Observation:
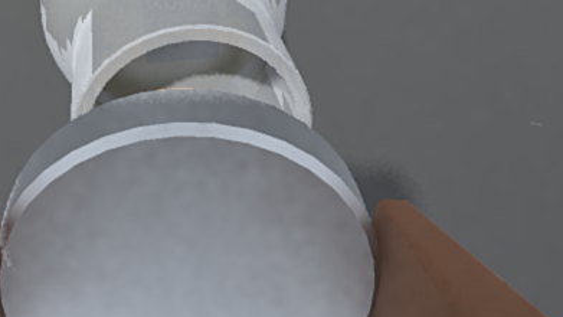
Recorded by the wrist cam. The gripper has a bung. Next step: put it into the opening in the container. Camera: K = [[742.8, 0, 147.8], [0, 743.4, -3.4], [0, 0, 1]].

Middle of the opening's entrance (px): (193, 135)
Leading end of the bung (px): (180, 167)
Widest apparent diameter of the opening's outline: 213 px
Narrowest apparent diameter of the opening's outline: 177 px
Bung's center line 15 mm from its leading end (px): (183, 241)
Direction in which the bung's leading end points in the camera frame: [0.01, -0.40, 0.92]
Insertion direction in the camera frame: [-0.07, -0.40, 0.91]
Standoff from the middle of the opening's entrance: 8.2 mm
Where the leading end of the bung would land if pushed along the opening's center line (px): (174, 135)
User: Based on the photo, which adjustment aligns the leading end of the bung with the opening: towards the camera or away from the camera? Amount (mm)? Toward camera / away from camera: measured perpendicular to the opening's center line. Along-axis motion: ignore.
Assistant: 0.8 mm away
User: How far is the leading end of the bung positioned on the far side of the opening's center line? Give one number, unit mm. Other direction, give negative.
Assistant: -0.8
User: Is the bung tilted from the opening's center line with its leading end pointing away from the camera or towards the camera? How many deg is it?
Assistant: 1° away
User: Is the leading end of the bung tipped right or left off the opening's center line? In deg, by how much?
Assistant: 5° right
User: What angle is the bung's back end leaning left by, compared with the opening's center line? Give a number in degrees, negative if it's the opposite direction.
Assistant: 5
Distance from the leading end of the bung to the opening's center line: 2.9 mm
